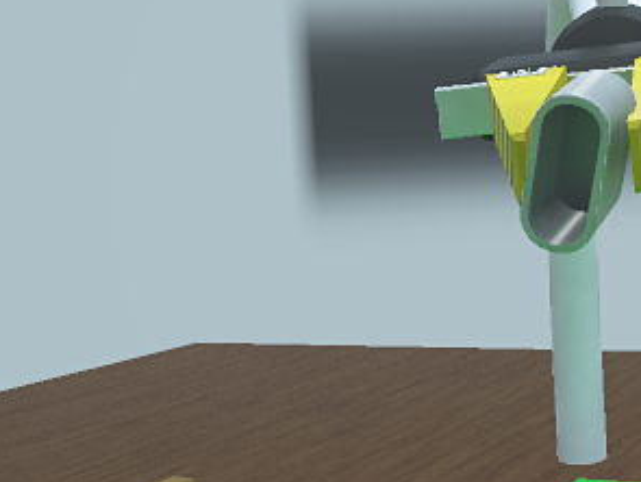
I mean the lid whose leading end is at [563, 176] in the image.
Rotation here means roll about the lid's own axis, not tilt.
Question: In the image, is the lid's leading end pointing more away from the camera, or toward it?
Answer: Toward
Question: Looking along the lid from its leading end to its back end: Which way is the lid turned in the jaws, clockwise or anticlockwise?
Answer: Clockwise
